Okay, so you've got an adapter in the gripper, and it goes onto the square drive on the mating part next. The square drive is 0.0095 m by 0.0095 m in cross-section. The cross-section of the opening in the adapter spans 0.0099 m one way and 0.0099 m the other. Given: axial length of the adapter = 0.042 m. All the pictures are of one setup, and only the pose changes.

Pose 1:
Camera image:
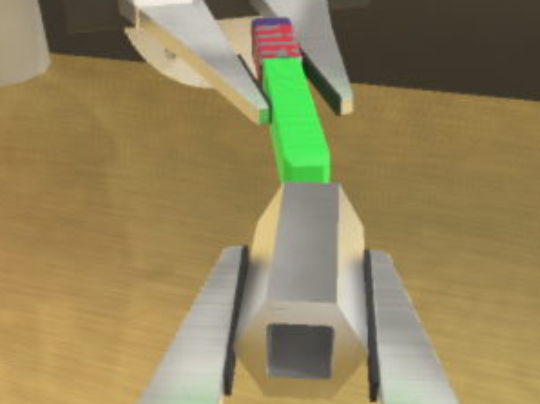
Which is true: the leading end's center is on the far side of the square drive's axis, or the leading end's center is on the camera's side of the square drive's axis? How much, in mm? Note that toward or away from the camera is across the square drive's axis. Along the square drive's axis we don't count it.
1.9 mm to the far side
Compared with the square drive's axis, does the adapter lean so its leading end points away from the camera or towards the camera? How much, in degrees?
7° away
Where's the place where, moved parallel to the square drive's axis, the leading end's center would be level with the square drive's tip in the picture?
(301, 190)
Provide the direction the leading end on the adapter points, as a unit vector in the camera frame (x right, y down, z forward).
[0.09, -0.57, 0.82]

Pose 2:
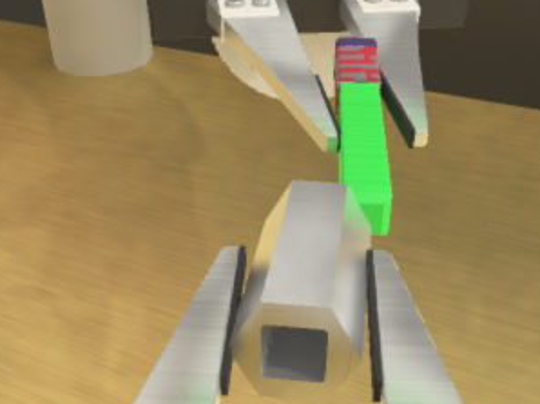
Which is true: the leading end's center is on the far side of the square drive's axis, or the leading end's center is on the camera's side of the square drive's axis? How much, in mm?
1.3 mm to the camera's side
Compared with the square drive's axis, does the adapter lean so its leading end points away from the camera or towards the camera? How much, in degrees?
5° away
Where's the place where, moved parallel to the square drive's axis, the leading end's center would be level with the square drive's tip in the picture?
(318, 214)
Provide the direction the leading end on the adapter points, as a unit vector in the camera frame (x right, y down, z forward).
[0.14, -0.58, 0.80]

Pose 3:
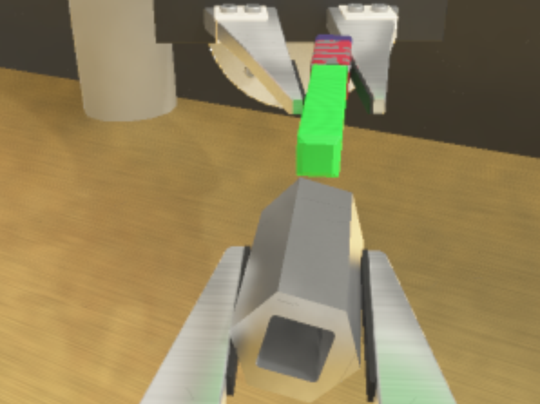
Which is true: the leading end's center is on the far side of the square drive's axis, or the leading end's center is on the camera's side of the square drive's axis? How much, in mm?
3.8 mm to the far side
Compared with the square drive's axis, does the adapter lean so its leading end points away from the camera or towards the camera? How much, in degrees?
1° away
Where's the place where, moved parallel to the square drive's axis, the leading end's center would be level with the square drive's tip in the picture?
(319, 175)
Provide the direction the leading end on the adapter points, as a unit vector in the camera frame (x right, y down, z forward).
[0.12, -0.55, 0.83]

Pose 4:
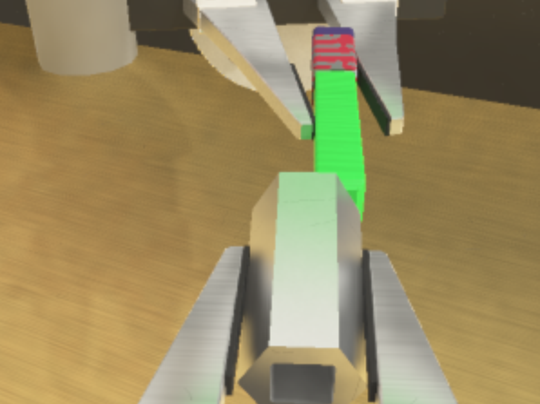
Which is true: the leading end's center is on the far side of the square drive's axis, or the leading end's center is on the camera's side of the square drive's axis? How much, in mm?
0.5 mm to the camera's side
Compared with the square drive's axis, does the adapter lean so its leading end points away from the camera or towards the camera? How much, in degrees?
9° towards
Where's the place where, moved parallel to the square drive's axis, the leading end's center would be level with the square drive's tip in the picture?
(306, 203)
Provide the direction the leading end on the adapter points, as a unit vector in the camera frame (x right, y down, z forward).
[0.05, -0.75, 0.66]

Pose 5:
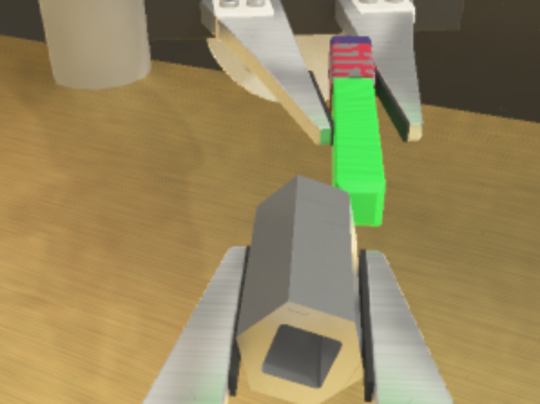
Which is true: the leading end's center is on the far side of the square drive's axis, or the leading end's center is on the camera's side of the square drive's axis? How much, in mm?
1.7 mm to the far side
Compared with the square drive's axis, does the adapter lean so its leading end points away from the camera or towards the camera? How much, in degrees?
2° away
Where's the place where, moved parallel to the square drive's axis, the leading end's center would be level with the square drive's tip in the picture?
(307, 217)
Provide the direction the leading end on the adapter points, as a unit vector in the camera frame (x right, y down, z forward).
[0.07, -0.59, 0.80]

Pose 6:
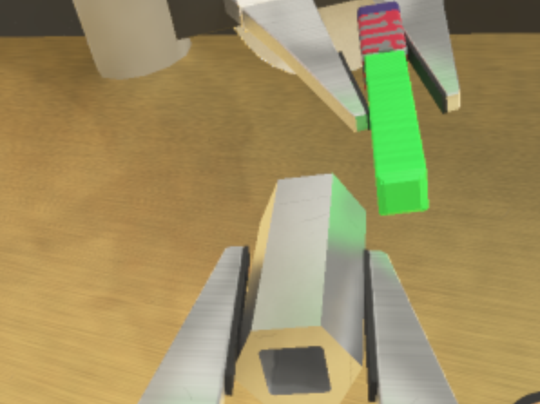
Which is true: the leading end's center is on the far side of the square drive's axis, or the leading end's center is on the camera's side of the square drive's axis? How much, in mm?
1.2 mm to the far side
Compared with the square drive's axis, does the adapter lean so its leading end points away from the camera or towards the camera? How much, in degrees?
1° away
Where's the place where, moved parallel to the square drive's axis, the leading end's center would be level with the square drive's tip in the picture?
(312, 209)
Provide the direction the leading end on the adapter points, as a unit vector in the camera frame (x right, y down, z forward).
[0.11, -0.67, 0.73]

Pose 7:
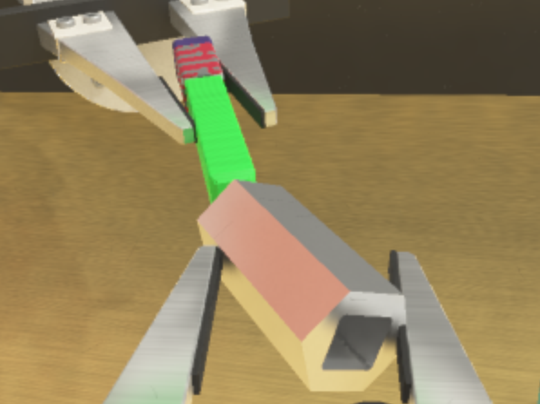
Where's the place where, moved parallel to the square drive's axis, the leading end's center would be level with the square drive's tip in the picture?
(235, 195)
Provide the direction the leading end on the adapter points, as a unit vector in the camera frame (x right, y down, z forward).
[-0.42, -0.53, 0.73]

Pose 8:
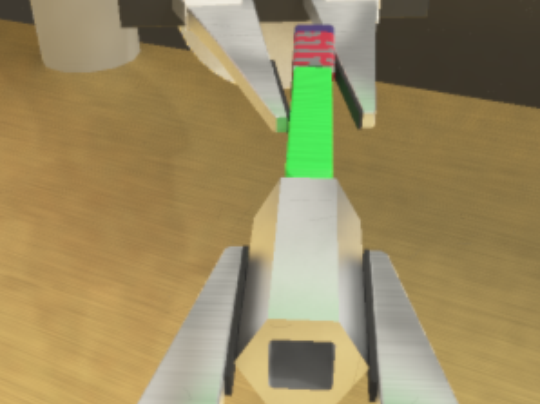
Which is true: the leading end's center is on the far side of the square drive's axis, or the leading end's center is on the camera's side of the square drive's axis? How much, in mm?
0.0 mm
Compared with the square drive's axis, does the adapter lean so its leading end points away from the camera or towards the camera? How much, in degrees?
0°
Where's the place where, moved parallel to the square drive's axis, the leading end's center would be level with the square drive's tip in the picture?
(308, 194)
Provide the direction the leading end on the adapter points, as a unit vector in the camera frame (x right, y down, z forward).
[0.06, -0.64, 0.77]
